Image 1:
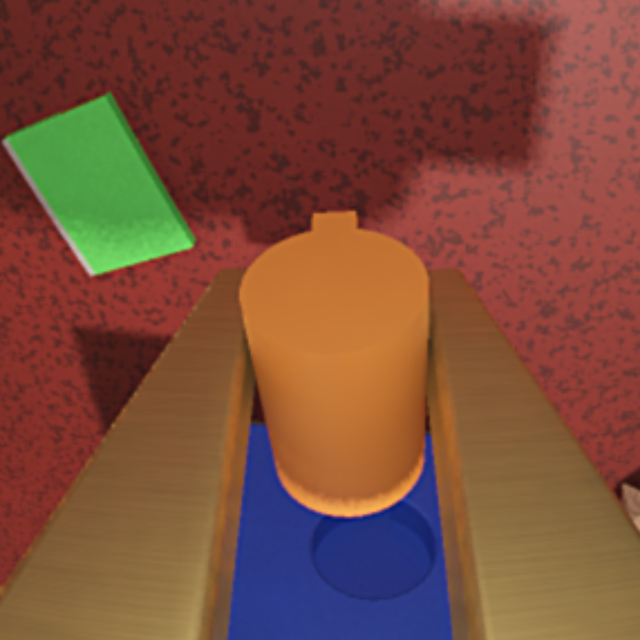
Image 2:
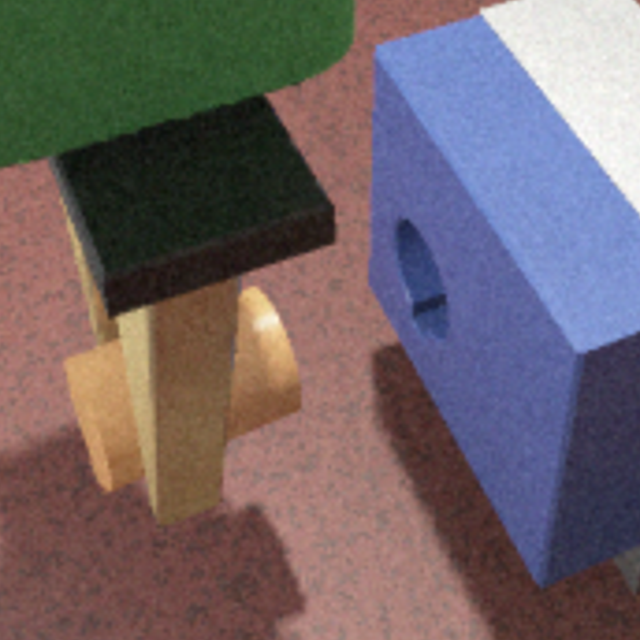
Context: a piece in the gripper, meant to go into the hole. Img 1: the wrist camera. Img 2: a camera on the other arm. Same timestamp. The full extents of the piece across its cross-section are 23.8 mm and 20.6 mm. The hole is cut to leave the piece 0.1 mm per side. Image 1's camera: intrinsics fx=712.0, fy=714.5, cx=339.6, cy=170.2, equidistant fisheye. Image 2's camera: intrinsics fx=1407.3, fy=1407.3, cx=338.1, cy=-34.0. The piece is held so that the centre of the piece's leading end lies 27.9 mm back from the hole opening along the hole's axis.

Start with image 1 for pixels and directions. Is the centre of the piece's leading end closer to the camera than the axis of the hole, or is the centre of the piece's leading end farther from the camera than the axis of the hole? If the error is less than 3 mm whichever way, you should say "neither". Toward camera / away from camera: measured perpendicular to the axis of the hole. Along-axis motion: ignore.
neither
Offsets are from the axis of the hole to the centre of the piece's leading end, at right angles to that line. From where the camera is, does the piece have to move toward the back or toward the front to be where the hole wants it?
back
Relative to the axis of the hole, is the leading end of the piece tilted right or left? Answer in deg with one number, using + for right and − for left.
+4
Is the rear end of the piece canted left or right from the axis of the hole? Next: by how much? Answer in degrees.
Left, 4°
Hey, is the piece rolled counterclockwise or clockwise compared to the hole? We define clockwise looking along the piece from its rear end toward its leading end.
Counterclockwise
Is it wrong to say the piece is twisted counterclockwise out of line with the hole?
No
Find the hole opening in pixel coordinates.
(373, 543)
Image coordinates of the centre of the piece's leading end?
(349, 452)
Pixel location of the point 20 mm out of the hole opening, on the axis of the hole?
(378, 479)
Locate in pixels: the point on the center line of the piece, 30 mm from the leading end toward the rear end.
(334, 291)
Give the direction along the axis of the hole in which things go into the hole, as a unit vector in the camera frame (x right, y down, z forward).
[0.00, 0.85, 0.52]
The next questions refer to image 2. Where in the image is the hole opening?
(419, 279)
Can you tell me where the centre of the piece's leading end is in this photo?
(273, 349)
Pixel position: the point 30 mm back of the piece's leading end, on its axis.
(94, 422)
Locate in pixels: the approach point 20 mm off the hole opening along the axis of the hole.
(309, 317)
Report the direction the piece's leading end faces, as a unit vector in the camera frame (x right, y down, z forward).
[0.89, -0.27, 0.36]
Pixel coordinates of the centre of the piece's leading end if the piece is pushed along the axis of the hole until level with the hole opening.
(431, 293)
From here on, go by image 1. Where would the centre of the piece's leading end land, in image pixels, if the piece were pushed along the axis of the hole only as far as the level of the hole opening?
(347, 547)
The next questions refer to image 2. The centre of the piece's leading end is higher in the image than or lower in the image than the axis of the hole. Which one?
Lower
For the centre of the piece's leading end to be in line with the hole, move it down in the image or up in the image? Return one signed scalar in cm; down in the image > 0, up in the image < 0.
-0.28
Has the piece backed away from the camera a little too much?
No
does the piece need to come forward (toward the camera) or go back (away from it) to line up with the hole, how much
back, 3.4 mm
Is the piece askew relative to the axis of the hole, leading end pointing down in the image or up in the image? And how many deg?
Up, 3°
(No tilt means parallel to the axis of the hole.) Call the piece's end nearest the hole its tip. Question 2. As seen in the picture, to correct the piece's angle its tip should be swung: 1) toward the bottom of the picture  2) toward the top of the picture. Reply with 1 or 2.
1
